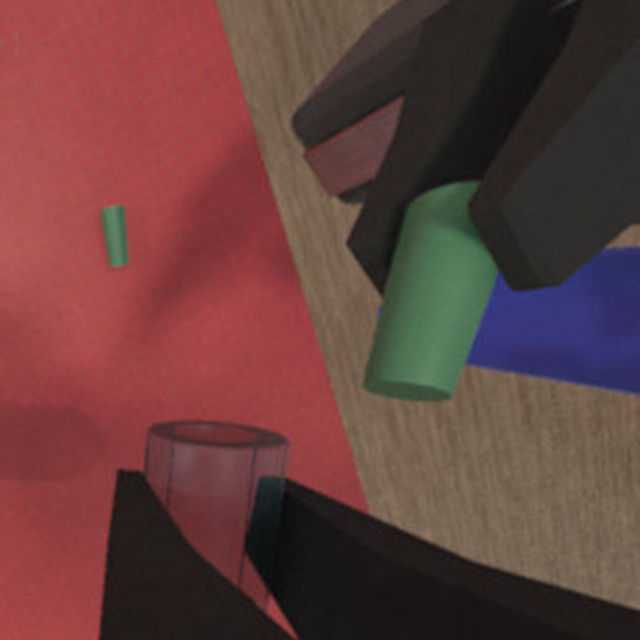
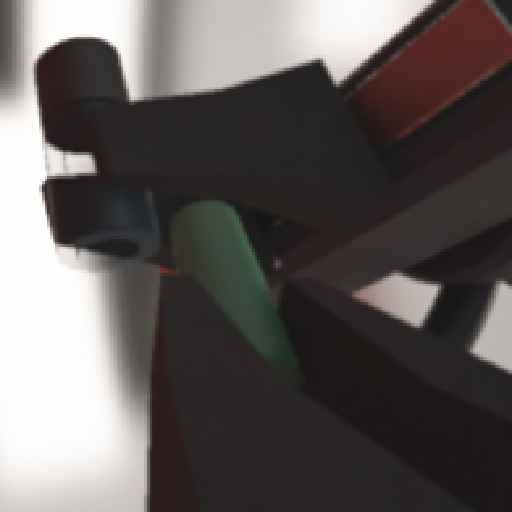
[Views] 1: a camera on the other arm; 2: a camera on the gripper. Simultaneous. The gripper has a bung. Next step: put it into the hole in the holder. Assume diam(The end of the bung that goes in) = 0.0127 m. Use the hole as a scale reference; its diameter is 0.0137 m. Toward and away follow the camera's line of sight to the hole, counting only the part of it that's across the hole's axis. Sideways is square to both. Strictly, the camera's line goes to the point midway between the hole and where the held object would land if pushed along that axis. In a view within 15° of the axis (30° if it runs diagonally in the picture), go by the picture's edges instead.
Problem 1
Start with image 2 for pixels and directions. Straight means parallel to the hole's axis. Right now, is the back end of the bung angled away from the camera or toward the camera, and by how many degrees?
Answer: Toward the camera, 20.9 degrees
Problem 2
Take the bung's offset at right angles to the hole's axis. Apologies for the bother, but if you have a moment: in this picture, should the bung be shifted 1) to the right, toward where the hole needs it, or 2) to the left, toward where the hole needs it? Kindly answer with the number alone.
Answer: 2
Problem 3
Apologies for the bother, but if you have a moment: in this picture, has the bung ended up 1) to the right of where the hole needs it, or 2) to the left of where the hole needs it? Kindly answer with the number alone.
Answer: 1
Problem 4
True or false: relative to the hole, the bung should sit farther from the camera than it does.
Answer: True
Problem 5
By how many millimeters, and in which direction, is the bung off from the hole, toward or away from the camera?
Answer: 22 mm toward the camera
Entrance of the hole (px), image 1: (213, 432)
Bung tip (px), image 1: (404, 391)
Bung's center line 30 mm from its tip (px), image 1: (457, 215)
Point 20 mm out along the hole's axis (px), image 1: (224, 314)
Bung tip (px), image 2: (203, 225)
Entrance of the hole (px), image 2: (108, 252)
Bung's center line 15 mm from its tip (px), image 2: (222, 291)
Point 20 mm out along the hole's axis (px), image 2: (123, 342)
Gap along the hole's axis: 8 mm
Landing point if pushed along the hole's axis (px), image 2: (193, 186)
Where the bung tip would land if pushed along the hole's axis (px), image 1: (395, 437)
